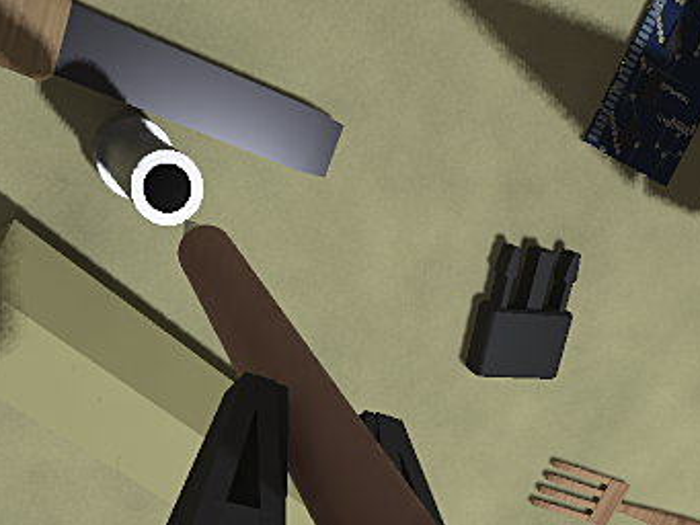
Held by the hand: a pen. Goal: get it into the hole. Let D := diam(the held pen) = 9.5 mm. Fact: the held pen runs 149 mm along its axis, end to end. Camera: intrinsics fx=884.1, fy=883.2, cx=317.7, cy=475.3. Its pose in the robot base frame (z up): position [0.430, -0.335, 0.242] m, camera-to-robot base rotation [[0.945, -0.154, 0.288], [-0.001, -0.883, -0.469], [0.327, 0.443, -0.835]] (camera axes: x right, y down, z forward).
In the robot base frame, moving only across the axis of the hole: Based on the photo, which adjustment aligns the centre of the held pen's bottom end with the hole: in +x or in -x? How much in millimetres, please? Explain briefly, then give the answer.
Move right ≈ 0.5 mm, along [1.00, 0.00, 0.00]
Move down in the image ≈ -2.5 mm, along [0.00, -1.00, 0.00]
x: 0.5 × 1.0 + -2.5 × 0.0 = 0.5 mm
So: +x, 0.5 mm

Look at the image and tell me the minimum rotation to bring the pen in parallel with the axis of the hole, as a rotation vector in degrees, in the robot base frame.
[-4, 2, 0]

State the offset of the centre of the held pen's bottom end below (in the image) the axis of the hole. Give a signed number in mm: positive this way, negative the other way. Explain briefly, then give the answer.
Leading end at (186,221), hole at (167,188)
Gap along the axis ≈ 21.6 mm
Pushed straight in, it lands at (165,200)
Its miss has a component of 12.3 px down in the image
Scale that way ≈ 5.01 px/mm
Offset = 12.3 / 5.01 = 2.5 mm
So: 2.5

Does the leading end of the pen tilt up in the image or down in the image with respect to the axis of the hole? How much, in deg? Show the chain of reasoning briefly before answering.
Leading end at (186,221)
50 mm back along its center line: (246,318)
If it were straight, that would be at (259,294)
The difference has a component of 22.8 px down in the image
At about 6.95 px/mm, that's 22.8 / 6.95 = 3.3 mm
Its back end leans asin(3.3 / 50) = 4° that way, so its leading end points up in the image
So: Up, 4°

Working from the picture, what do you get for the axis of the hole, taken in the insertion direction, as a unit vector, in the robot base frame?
[0.00, 0.00, -1.00]

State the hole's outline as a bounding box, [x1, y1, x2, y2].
[142, 162, 191, 213]

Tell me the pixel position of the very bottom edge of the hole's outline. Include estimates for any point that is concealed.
(169,213)

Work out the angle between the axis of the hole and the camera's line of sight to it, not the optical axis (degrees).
14°

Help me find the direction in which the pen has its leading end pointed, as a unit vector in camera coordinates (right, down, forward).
[-0.29, -0.51, 0.81]
